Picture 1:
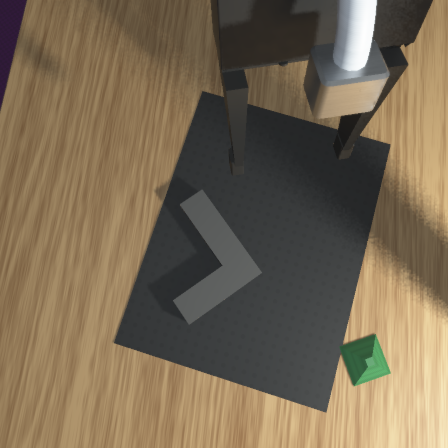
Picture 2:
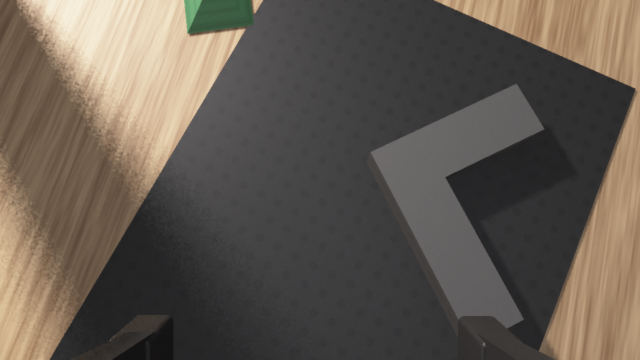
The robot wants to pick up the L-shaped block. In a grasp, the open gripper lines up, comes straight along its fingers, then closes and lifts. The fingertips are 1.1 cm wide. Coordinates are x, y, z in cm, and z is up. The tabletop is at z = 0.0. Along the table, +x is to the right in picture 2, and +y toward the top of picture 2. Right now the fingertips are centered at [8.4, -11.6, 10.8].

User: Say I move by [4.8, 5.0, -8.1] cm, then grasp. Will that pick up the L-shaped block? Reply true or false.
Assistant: false

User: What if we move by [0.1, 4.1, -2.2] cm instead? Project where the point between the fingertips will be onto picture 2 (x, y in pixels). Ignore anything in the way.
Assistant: [319, 198]

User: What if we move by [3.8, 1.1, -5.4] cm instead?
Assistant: [415, 289]

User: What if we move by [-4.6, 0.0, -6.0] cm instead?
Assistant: [197, 320]
